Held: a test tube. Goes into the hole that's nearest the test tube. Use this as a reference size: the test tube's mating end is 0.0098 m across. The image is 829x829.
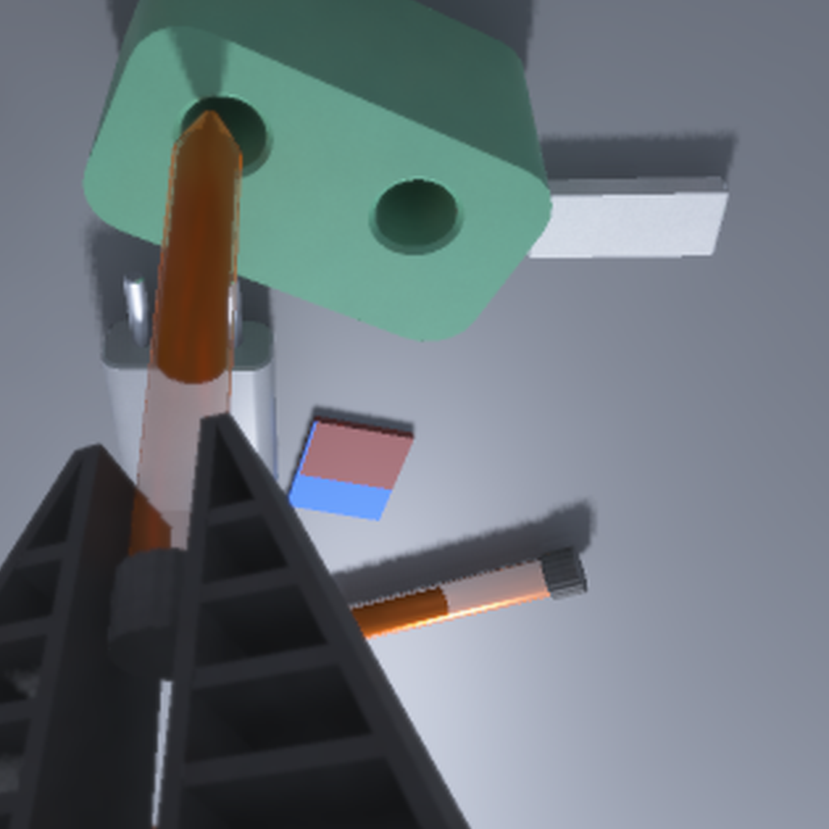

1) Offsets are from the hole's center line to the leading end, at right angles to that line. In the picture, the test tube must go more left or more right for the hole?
More right
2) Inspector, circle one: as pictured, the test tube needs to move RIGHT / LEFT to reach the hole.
Right
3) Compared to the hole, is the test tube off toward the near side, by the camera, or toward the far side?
Toward the near side, 3 mm.
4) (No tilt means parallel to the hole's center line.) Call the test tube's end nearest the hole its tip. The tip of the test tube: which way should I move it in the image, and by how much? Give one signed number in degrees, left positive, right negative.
-3°
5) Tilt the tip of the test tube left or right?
Right
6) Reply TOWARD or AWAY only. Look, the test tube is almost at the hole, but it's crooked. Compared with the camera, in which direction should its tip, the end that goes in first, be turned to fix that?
AWAY
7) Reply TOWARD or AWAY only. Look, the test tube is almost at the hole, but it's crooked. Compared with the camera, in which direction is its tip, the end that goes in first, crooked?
TOWARD
